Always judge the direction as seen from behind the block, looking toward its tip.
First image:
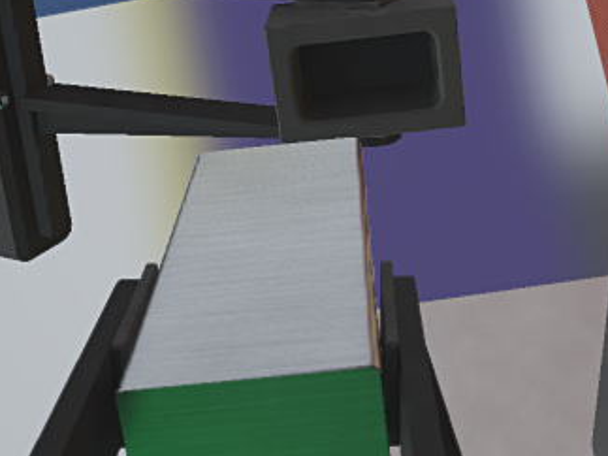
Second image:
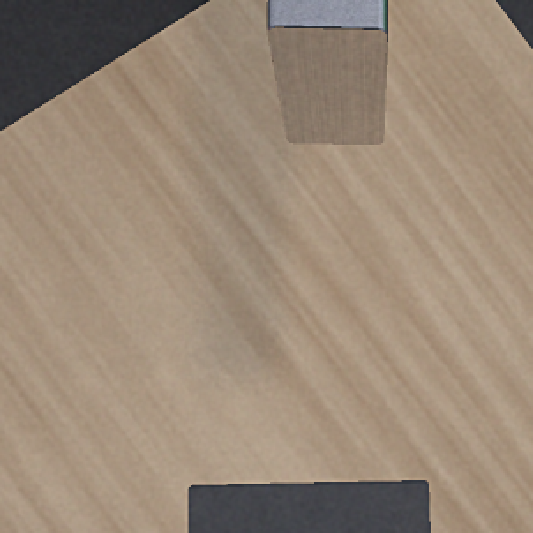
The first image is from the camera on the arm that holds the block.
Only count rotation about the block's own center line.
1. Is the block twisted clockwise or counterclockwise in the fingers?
counterclockwise
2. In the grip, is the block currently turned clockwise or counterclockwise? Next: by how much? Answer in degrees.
5.1° counterclockwise
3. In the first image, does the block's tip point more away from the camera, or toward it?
away
